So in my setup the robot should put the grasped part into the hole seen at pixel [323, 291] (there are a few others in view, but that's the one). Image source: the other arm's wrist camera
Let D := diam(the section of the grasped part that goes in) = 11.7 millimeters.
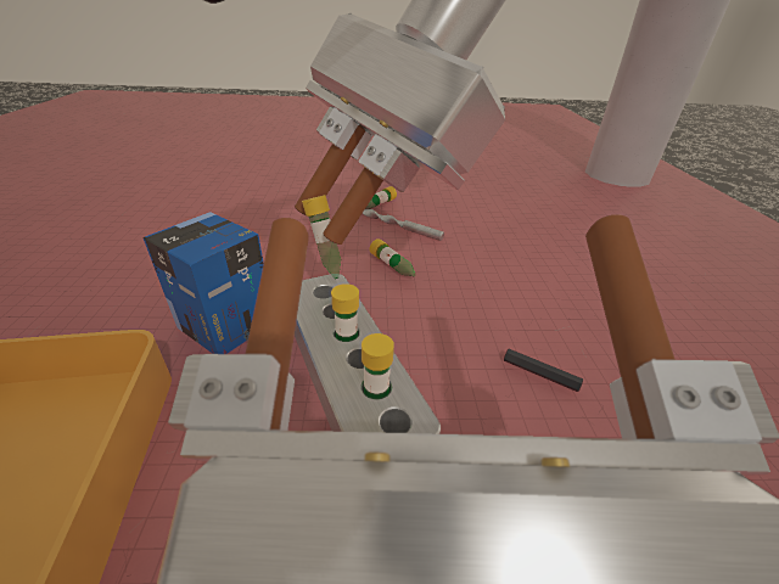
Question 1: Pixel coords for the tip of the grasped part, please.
(336, 278)
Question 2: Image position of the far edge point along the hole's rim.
(323, 285)
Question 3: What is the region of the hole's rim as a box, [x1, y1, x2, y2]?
[312, 284, 334, 298]
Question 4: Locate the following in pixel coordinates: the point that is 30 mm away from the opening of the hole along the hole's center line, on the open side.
(320, 249)
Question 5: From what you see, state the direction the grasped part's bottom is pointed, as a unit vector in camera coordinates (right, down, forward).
[0.23, 0.93, 0.30]
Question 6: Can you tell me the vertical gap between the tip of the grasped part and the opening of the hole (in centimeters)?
0.9 cm
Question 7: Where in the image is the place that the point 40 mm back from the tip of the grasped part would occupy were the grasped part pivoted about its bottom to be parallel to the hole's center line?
(333, 219)
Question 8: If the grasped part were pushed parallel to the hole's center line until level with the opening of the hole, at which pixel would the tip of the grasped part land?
(337, 289)
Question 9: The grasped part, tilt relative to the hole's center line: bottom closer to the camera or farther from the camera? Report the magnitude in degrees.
Closer, 21°
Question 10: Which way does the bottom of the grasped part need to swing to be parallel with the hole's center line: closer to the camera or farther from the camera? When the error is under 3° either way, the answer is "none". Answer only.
Farther
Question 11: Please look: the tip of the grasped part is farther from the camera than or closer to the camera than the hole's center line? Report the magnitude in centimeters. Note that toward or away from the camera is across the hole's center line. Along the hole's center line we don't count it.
Farther, 0.1 cm
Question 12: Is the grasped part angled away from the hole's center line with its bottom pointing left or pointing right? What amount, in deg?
Right, 12°
